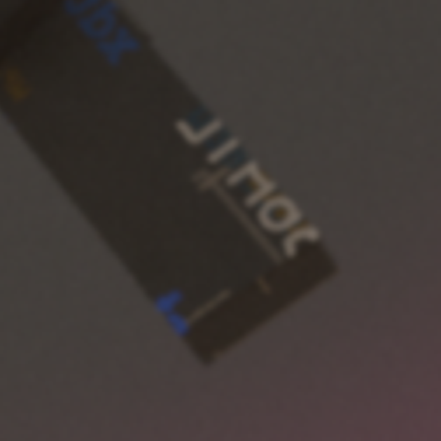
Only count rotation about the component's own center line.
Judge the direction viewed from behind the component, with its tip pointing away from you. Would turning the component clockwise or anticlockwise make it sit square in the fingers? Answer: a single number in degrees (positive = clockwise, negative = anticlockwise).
16.0
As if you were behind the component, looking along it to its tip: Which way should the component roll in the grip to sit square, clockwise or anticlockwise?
clockwise
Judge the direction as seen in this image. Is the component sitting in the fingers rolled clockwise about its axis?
yes
